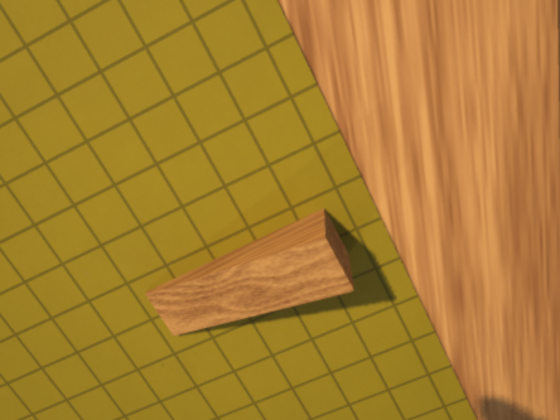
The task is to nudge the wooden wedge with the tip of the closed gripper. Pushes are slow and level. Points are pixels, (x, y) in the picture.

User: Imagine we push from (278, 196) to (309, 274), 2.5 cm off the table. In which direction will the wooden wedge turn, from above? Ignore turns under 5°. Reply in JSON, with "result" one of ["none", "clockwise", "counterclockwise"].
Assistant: {"result": "clockwise"}
